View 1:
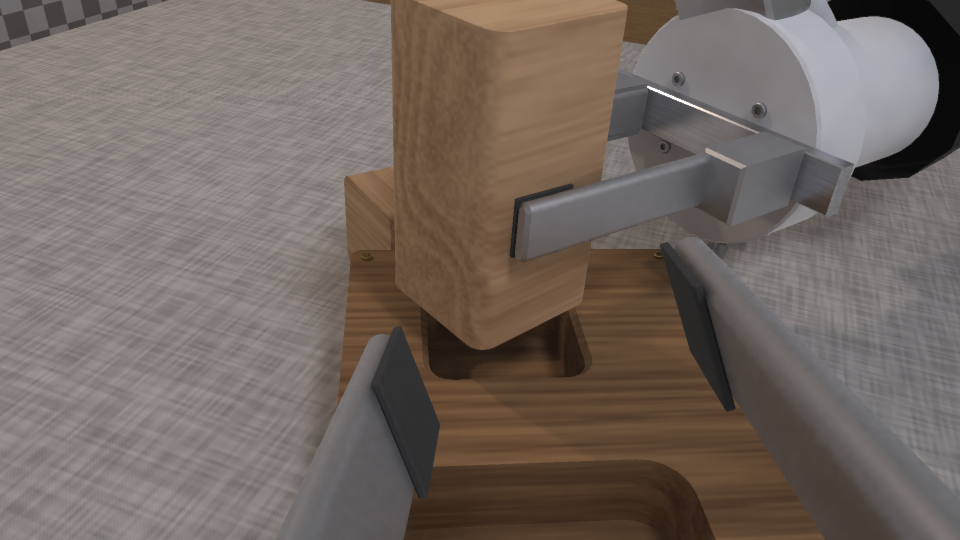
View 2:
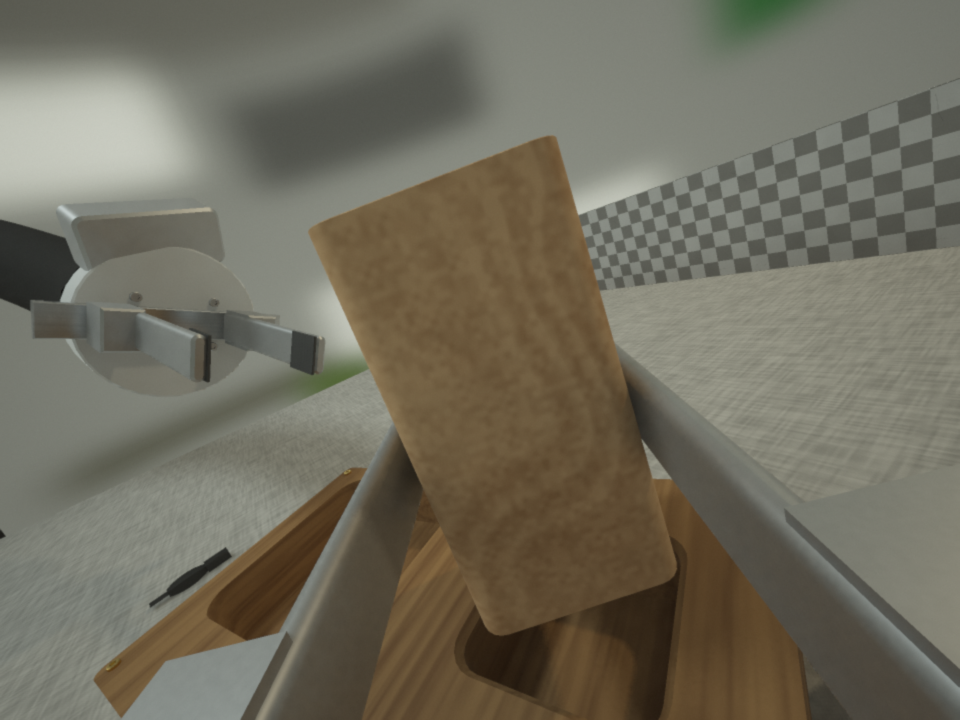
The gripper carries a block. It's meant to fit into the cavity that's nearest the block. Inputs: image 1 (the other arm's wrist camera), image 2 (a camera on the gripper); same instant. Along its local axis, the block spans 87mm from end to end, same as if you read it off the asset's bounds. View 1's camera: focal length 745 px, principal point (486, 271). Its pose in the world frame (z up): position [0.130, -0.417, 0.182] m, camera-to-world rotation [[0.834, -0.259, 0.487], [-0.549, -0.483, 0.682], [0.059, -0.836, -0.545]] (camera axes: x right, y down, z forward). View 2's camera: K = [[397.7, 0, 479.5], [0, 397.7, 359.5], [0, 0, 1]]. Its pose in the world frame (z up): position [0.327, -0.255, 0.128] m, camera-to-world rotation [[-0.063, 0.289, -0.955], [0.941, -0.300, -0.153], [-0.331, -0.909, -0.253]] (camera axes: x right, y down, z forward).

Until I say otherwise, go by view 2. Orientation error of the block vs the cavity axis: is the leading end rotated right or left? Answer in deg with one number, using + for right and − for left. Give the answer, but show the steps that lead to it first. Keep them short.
Leading end at (559, 538)
50 mm back along its center line: (495, 362)
If it were straight, that would be at (498, 362)
The difference has a component of 2.0 px left
At about 4.39 px/mm, that's 2.0 / 4.39 = 0.5 mm
Its back end leans asin(0.5 / 50) = 1° that way, so its leading end points right
Final answer: 1

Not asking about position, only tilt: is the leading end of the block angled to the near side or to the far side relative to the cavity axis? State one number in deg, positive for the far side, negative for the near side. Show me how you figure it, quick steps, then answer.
Leading end at (559, 538)
50 mm back along its center line: (495, 362)
If it were straight, that would be at (498, 362)
The difference has a component of 0.9 px to the far side
At about 1.2 px/mm, that's 0.9 / 1.2 = 0.8 mm
Its back end leans asin(0.8 / 50) = 1° that way, so its leading end points to the near side
Final answer: -1

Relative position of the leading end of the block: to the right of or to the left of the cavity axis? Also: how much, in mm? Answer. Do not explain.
2.2 mm right

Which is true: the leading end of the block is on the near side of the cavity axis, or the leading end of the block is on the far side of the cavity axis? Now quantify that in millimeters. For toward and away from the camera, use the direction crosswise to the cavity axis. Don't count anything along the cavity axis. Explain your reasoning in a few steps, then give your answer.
View 2: leading end at (559, 538), cavity at (571, 597)
View 1: leading end at (488, 290), cavity at (501, 324)
Let g be the gap along the axis, d the offset away from view 2's camera, and s the offset to the right in view 2
s ≈ 2.2 mm
In view 2 it looks 12.9 mm out along the axis: 0.68 g + 0.73 d - 0.01 s = 12.9
In view 1 it looks 10.2 mm out along the axis: 0.8 g - 0.42 d + 0.43 s = 10.2
Solving: g = 14.0 mm, d = 4.7 mm
Final answer: 4.7 mm to the far side

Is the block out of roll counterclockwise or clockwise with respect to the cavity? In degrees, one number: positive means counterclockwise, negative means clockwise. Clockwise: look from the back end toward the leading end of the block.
34

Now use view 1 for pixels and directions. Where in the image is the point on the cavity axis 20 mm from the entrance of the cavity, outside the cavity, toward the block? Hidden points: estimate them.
(506, 272)

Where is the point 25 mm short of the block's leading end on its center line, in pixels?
(493, 219)

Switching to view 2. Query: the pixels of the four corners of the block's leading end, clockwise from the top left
(477, 513), (610, 468), (687, 576), (485, 642)

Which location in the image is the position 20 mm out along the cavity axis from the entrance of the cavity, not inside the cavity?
(549, 534)

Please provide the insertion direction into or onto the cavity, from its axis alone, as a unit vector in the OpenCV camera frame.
[0.33, 0.91, 0.25]

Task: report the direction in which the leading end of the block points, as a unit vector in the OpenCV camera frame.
[0.34, 0.91, 0.24]

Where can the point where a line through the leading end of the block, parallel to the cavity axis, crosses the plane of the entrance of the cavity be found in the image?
(574, 579)

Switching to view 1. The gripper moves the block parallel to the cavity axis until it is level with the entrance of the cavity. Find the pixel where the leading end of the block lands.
(486, 326)
